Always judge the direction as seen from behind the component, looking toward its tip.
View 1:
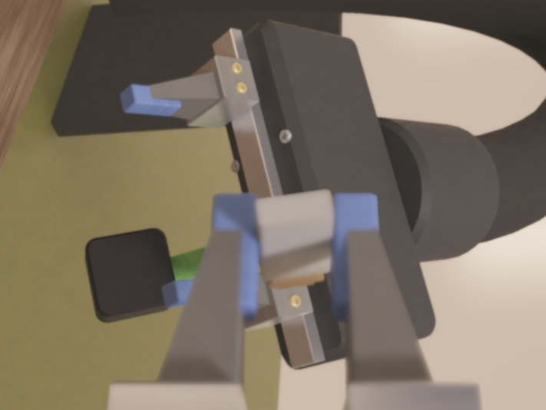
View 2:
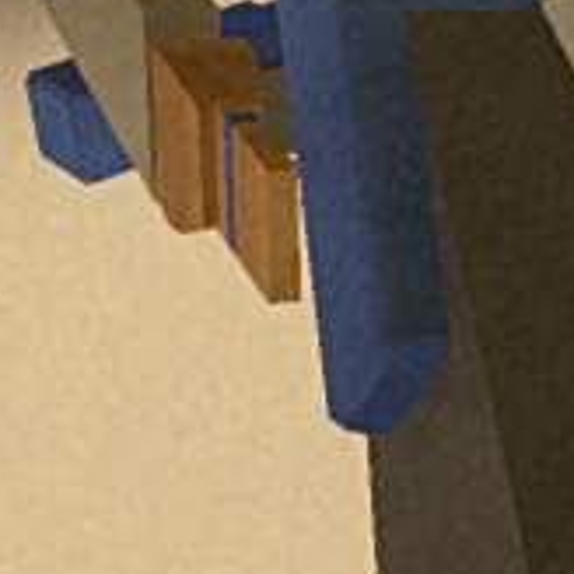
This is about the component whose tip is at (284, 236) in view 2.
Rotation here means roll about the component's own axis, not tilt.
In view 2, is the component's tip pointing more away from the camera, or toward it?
toward
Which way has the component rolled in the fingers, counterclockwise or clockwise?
counterclockwise
